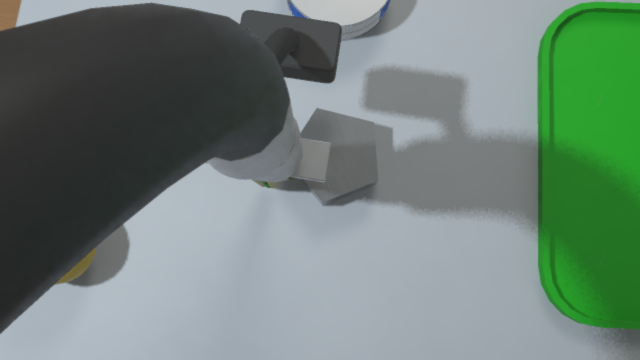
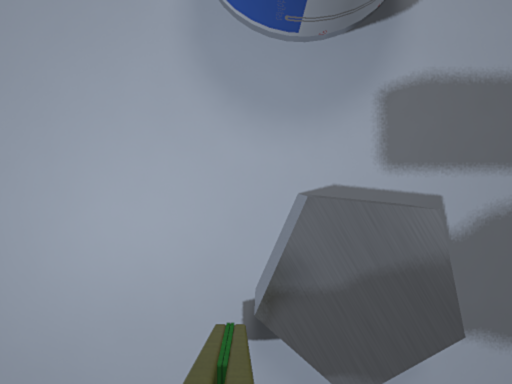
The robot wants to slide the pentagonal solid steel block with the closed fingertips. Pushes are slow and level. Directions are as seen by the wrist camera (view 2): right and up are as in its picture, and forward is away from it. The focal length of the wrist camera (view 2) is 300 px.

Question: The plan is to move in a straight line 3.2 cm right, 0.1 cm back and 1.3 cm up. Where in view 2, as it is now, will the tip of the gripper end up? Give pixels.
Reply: (317, 309)

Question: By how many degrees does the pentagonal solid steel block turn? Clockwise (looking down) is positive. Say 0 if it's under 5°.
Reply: 0
